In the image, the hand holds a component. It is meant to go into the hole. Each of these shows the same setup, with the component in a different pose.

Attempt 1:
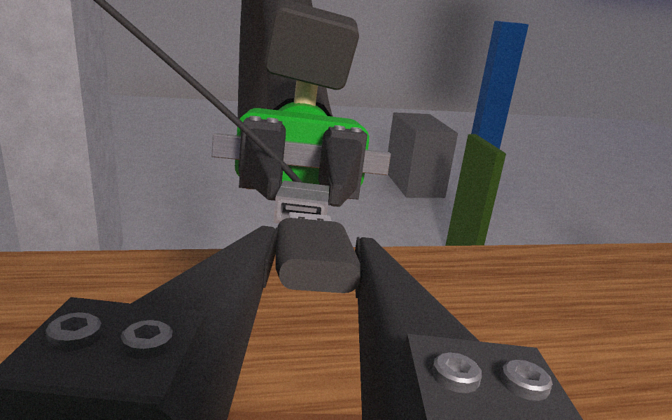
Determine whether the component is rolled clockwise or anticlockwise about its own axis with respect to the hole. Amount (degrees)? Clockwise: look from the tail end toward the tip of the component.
0 degrees

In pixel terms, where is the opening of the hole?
(300, 212)

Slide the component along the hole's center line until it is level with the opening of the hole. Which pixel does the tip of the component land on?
(310, 214)

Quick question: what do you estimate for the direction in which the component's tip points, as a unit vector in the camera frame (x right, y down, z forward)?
[-0.10, -0.24, 0.97]

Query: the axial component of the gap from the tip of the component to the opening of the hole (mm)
7.6 mm

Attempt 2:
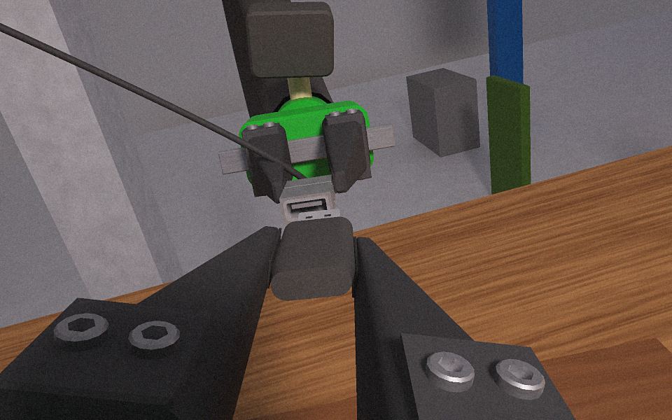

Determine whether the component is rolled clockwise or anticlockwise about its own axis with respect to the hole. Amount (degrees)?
clockwise, 2 degrees

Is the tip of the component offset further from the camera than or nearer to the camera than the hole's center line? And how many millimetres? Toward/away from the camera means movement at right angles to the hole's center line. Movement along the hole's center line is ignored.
nearer, 1.3 mm

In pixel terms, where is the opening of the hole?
(307, 208)

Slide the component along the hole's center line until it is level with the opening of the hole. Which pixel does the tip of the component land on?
(321, 207)

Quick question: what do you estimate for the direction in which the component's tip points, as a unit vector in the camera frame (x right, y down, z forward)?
[0.01, -0.30, 0.96]

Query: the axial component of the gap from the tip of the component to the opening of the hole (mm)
10.8 mm

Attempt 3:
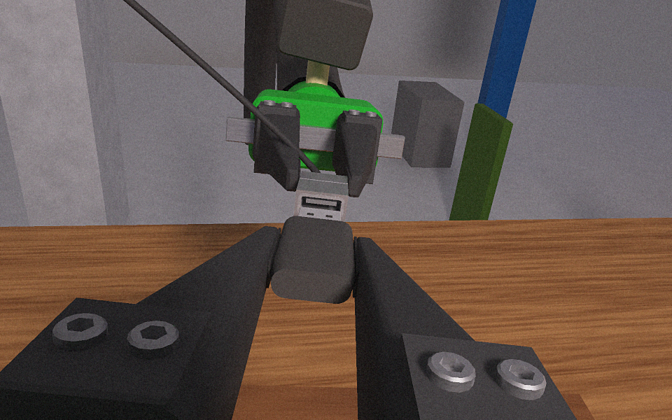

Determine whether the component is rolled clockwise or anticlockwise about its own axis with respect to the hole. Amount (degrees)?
0 degrees

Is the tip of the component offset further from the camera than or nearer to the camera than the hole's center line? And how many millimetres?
0.0 mm

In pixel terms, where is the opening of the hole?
(320, 205)

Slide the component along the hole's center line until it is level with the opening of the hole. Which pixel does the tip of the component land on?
(320, 205)

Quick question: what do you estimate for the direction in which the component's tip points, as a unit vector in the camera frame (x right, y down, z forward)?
[0.01, -0.32, 0.95]

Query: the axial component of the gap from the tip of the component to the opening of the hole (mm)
9.5 mm

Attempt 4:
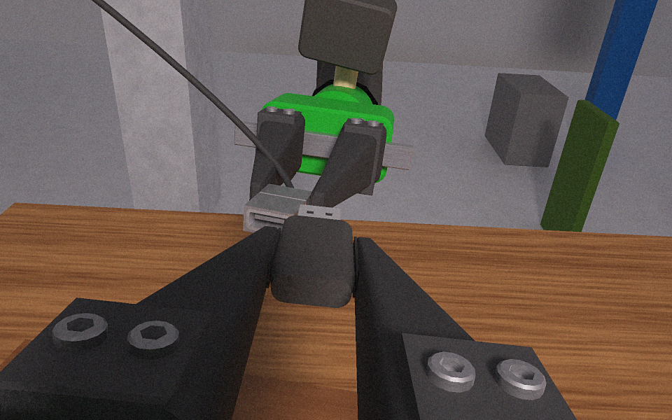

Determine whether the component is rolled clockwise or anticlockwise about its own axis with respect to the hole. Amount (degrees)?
0 degrees

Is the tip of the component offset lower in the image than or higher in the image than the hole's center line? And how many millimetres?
higher, 5.7 mm

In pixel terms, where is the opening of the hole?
(268, 222)

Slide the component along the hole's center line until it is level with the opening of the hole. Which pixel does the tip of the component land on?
(322, 209)

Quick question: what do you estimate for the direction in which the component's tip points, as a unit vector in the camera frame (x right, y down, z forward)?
[0.01, -0.36, 0.93]

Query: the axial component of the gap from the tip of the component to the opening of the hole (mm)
3.6 mm

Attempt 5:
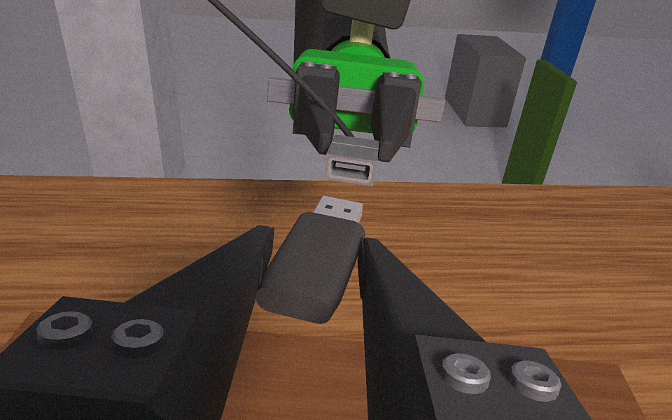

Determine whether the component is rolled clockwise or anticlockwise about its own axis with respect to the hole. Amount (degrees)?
anticlockwise, 1 degree

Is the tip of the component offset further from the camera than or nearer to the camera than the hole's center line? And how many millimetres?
further, 4.2 mm

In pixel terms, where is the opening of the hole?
(349, 170)

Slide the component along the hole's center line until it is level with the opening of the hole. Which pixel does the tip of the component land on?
(348, 182)

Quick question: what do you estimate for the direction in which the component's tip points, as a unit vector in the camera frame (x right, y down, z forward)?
[0.25, -0.49, 0.83]

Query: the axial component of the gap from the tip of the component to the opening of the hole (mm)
19.2 mm

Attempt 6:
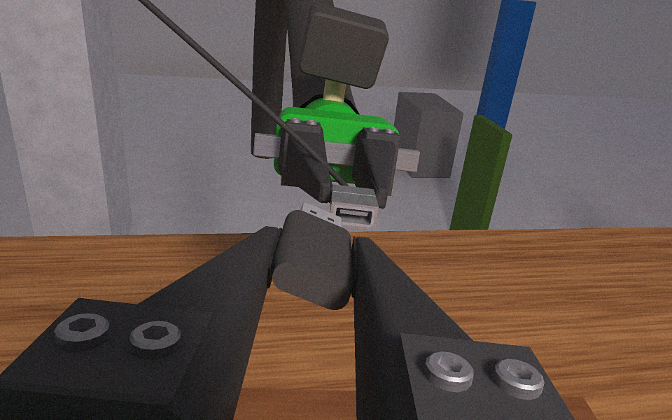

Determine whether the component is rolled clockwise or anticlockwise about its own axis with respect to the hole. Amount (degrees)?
clockwise, 17 degrees

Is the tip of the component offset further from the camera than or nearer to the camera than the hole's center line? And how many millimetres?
nearer, 8.3 mm

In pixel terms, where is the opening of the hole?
(353, 216)

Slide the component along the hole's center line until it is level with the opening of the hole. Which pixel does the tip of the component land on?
(322, 193)

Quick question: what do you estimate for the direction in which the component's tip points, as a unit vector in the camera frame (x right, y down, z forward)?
[0.01, -0.32, 0.95]

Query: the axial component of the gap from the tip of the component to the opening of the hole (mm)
24.9 mm

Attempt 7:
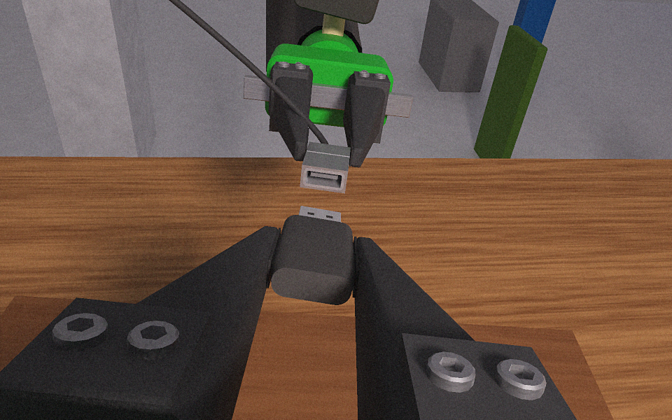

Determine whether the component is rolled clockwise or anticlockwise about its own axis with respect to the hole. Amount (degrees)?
clockwise, 3 degrees

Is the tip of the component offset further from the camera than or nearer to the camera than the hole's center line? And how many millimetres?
nearer, 2.6 mm

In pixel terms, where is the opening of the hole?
(323, 179)

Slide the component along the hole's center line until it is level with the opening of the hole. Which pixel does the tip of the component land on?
(327, 173)

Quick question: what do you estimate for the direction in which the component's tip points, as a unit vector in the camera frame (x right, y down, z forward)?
[0.01, -0.32, 0.95]

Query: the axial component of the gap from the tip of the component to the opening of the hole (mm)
31.3 mm

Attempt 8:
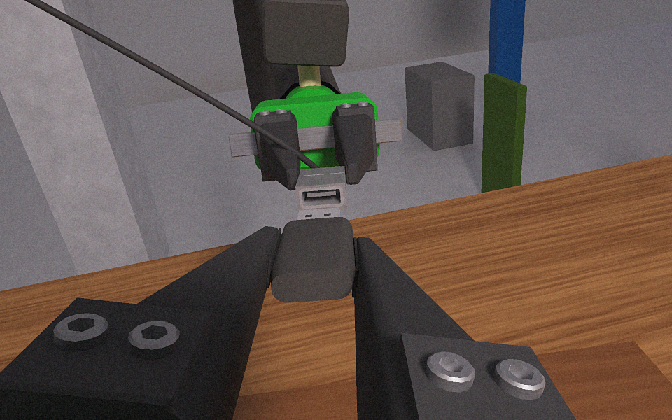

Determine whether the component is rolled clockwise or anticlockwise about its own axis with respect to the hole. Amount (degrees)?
0 degrees

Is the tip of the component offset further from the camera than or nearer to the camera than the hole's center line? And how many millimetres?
further, 0.1 mm

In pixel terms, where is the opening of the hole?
(321, 197)

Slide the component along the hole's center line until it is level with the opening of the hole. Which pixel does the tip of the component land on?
(321, 197)

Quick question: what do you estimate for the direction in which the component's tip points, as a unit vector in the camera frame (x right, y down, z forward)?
[0.01, -0.32, 0.95]

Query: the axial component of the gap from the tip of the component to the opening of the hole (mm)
17.8 mm
